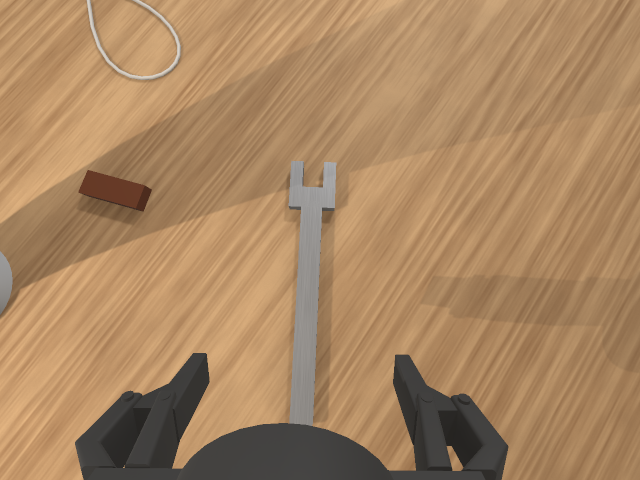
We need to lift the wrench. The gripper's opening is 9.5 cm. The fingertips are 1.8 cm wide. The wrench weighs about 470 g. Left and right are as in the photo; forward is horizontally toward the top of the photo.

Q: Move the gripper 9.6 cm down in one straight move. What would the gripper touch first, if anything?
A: Nothing

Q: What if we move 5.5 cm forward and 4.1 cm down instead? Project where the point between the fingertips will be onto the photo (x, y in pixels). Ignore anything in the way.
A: (305, 268)

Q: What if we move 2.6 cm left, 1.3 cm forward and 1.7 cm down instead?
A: (258, 338)
